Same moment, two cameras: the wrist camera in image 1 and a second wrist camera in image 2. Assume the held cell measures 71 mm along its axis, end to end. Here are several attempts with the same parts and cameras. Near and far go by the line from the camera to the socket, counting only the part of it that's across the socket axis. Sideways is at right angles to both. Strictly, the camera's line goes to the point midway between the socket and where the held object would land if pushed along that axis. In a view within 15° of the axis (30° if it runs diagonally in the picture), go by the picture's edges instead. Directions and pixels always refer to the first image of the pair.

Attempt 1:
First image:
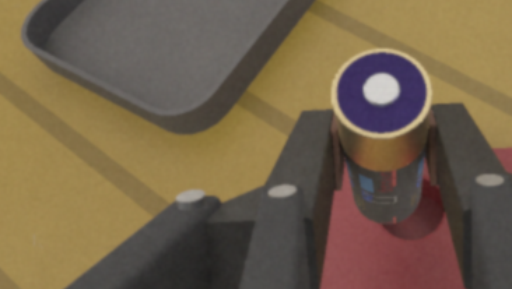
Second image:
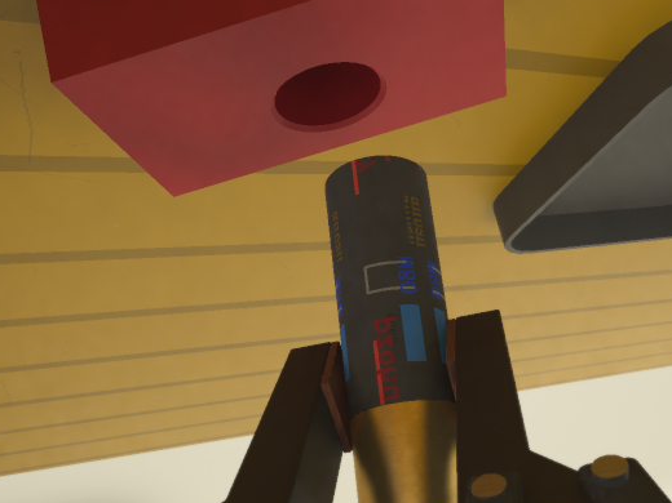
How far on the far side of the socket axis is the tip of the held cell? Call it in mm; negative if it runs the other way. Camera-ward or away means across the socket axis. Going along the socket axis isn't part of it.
-3
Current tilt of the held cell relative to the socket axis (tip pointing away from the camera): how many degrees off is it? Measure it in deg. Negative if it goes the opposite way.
7.5

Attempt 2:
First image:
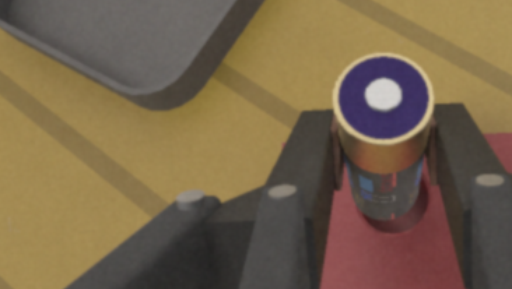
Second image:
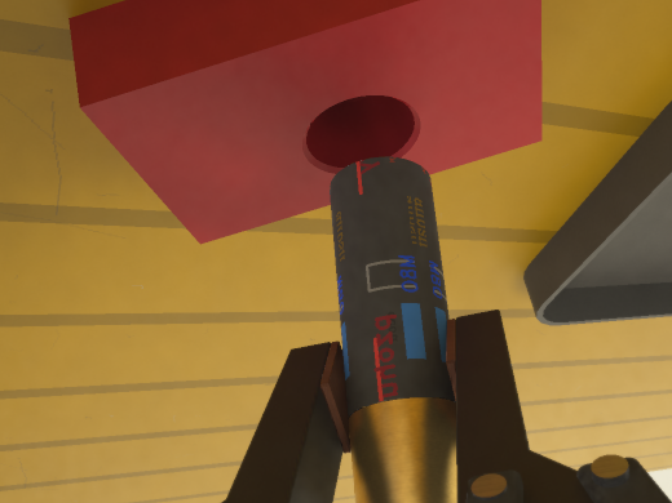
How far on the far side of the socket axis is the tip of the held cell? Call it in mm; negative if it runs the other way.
1
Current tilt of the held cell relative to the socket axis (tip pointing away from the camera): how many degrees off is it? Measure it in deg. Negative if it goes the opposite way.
3.7

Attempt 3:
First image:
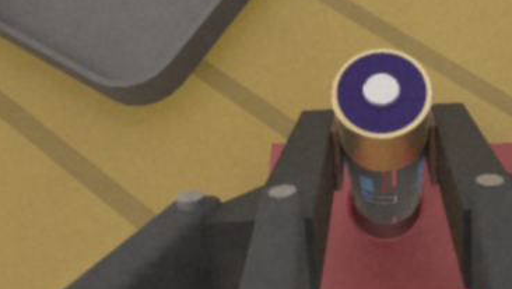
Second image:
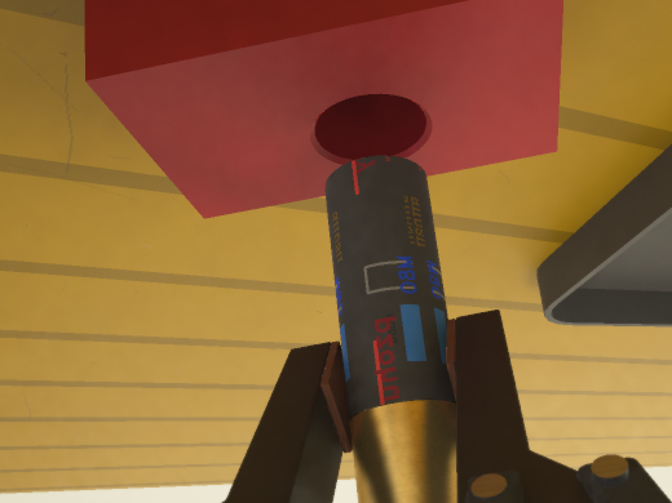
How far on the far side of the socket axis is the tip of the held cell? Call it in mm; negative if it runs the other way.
0
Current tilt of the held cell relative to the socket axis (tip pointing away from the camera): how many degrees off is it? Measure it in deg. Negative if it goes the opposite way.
0.1
